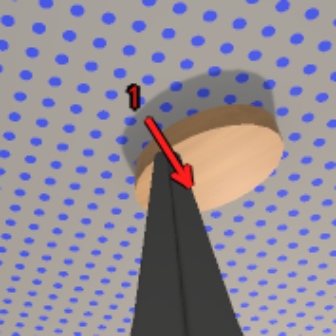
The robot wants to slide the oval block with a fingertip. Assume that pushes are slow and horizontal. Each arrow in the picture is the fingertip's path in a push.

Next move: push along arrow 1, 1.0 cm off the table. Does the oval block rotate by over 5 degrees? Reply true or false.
true

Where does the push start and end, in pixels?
From (148, 120) to (188, 184)
